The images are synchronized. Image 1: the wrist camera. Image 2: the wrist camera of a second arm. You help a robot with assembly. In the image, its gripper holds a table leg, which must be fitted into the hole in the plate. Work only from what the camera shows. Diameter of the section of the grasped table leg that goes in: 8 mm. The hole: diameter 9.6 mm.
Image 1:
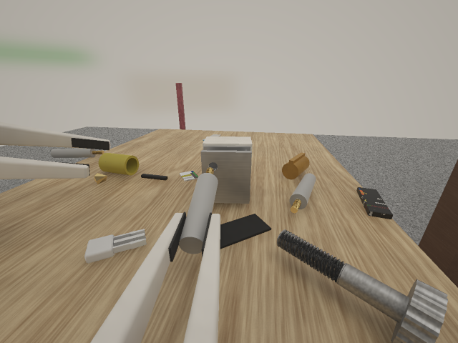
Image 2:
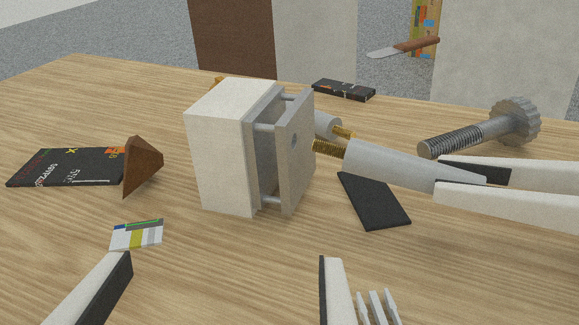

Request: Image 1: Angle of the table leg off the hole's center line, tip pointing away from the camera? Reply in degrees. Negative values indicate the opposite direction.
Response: -9
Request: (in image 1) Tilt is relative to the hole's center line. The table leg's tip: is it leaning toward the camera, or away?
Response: toward
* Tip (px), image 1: [210, 170]
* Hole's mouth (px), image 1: [213, 166]
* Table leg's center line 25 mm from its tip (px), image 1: [207, 184]
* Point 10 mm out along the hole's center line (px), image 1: [212, 169]
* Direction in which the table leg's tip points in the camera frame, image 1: [0.05, -0.53, 0.85]
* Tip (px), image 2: [313, 144]
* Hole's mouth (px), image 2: [294, 141]
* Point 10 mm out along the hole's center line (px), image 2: [310, 143]
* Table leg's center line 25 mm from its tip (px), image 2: [354, 156]
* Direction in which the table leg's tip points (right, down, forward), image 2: [-0.93, -0.28, 0.22]
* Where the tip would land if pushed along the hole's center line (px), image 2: [293, 142]
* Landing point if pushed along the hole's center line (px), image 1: [211, 166]
